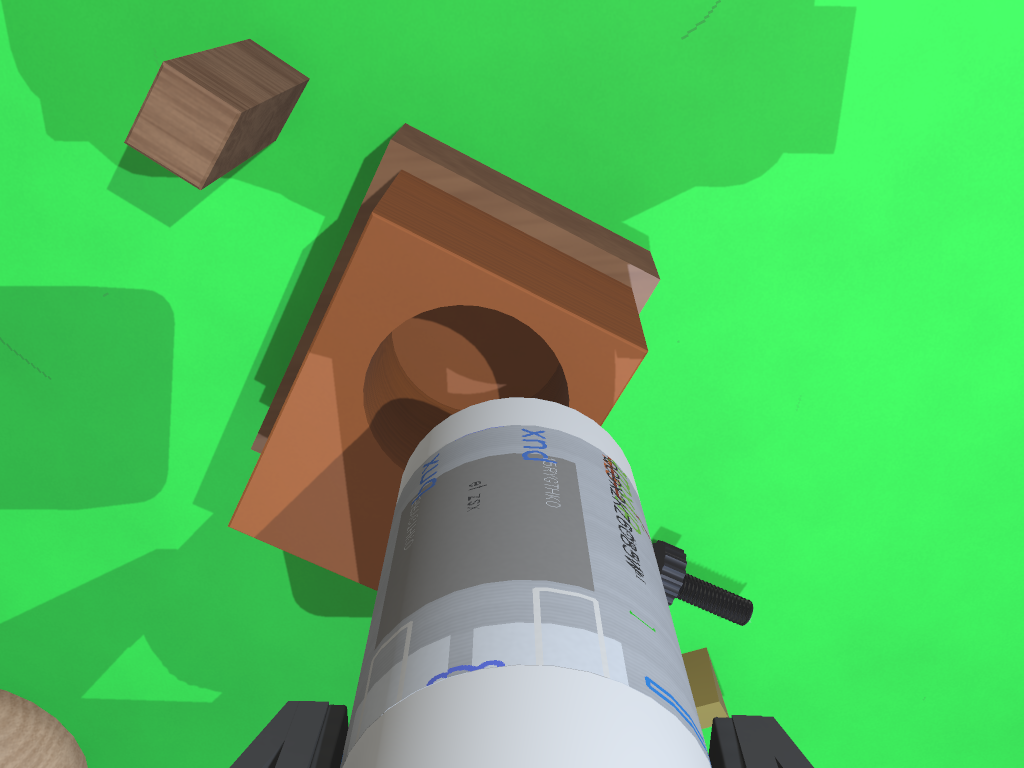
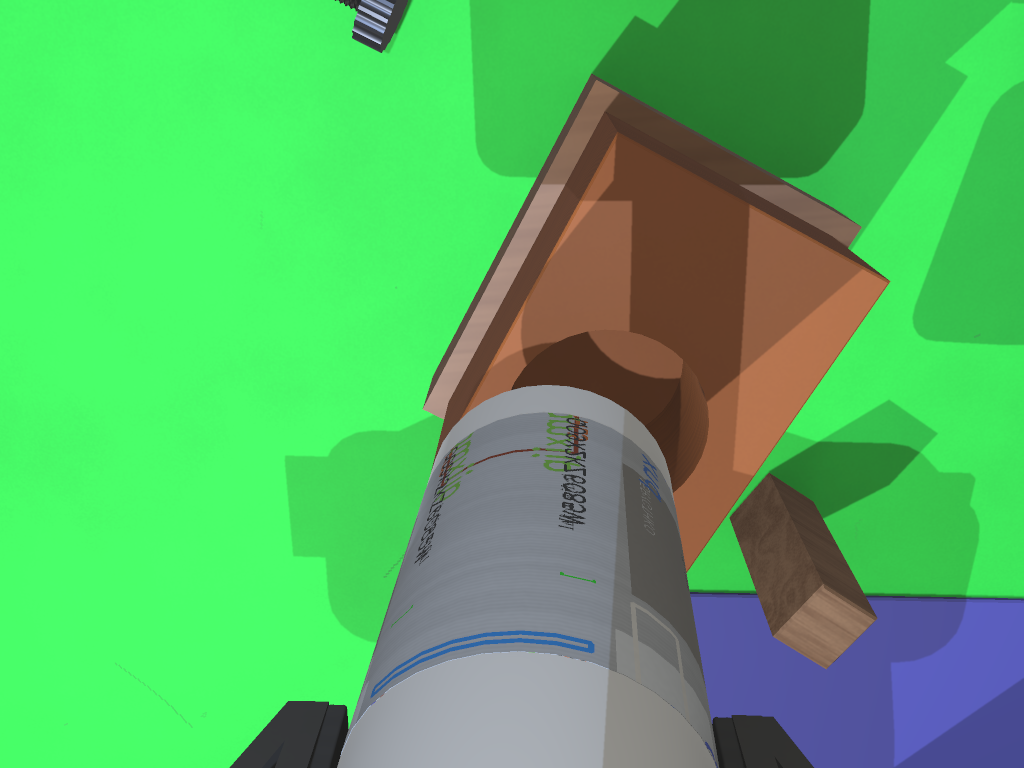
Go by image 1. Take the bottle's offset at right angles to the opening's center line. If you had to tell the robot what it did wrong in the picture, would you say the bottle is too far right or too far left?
I'd say it's too far right.

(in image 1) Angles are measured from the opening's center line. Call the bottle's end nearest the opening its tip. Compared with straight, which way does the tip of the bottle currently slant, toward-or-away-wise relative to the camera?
Away from the camera

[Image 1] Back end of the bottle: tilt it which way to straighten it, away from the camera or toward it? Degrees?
Away from the camera, 1.9°

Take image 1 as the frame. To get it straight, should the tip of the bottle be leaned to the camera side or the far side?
Lean it 1.9° to the camera side.

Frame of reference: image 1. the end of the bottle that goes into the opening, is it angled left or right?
left

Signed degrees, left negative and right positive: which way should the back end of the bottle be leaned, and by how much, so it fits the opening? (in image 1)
-2.2°

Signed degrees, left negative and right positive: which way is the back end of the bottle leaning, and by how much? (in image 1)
+2.2°

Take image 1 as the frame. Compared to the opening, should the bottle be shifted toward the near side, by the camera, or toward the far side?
Toward the near side, 1.6 mm.
